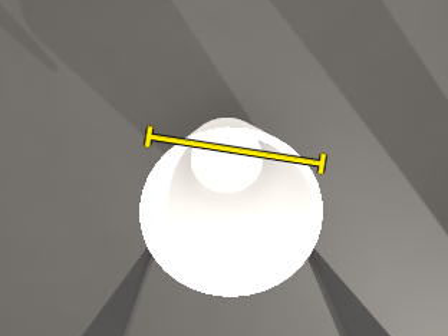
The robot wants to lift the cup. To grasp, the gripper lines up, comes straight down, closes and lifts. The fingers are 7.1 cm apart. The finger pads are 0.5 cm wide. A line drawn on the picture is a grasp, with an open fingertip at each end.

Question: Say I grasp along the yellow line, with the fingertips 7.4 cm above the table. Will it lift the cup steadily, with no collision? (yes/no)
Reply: no
